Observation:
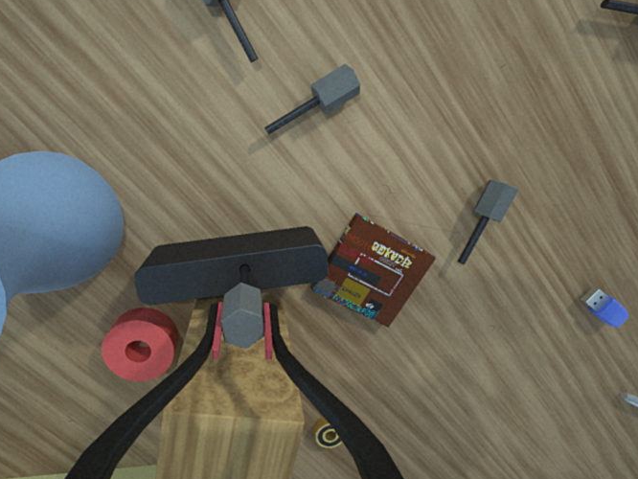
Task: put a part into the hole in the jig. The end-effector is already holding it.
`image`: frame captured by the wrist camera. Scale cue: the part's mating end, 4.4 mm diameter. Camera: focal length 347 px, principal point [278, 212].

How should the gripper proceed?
It's lined up and straight, so slide it straight in.
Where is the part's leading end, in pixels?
[244, 269]
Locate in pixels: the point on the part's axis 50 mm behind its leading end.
[243, 325]
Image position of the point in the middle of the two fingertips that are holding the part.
[243, 306]
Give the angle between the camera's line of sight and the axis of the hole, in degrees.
24 degrees
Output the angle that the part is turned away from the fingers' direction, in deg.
6 degrees
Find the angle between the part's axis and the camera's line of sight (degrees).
24 degrees
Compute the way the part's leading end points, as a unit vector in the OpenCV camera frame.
[-0.08, -0.25, 0.96]
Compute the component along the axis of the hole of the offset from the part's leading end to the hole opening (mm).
0 mm
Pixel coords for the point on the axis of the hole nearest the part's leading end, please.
[244, 269]
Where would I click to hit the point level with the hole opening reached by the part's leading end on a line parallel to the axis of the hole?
[244, 269]
